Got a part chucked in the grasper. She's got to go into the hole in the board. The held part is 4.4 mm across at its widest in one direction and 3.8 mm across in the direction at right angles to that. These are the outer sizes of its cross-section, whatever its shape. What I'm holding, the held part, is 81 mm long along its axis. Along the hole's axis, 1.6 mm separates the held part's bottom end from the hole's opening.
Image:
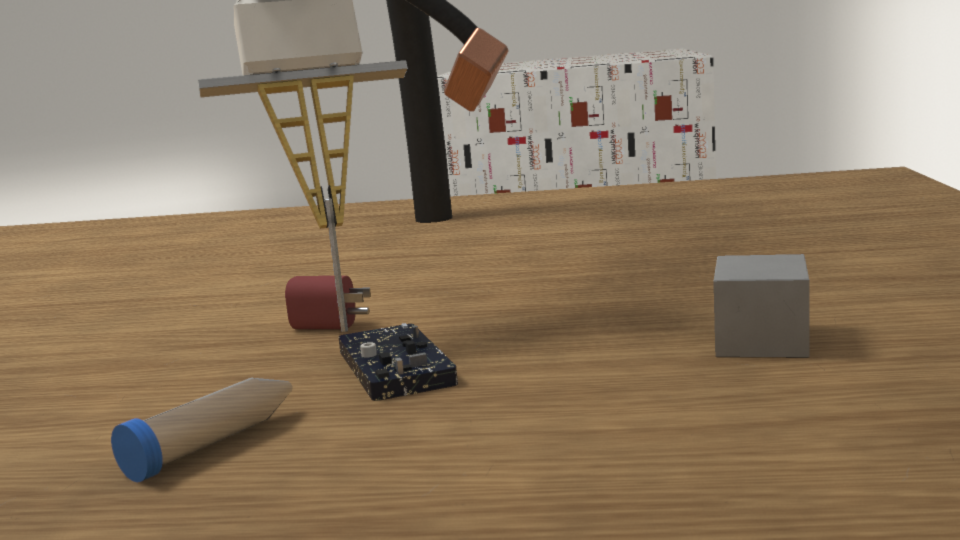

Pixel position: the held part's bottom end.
(344, 331)
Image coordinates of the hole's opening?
(367, 344)
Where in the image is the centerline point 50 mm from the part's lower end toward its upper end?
(334, 250)
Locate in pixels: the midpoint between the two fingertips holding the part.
(331, 225)
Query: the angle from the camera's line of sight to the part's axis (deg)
75 degrees
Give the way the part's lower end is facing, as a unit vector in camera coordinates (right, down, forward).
[0.09, 0.97, 0.22]
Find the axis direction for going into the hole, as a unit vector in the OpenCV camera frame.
[0.08, 0.97, 0.24]
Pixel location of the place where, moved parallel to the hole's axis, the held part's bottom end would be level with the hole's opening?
(345, 333)
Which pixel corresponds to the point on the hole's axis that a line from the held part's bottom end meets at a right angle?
(367, 342)
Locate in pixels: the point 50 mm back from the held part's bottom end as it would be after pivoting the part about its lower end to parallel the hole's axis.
(335, 250)
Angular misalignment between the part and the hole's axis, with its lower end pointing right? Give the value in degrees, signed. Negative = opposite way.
0
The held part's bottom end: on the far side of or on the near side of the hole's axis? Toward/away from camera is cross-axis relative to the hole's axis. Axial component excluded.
far side
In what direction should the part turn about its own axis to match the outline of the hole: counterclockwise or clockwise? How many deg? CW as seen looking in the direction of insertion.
Hard to tell from this view: probably between 29 degrees clockwise and 34 degrees counterclockwise. A closer look or another angle would help.
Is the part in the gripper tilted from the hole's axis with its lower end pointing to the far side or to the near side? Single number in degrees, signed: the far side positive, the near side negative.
-2
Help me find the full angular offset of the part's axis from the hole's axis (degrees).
2 degrees
